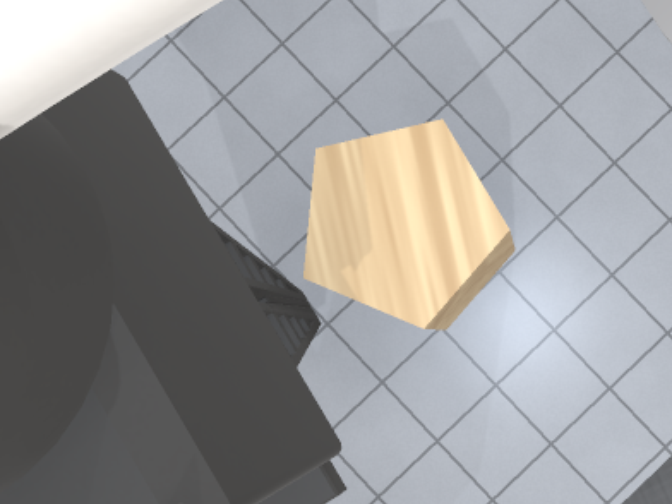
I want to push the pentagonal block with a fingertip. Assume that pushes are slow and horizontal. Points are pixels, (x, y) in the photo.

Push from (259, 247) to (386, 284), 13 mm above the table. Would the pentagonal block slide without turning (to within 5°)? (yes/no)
no
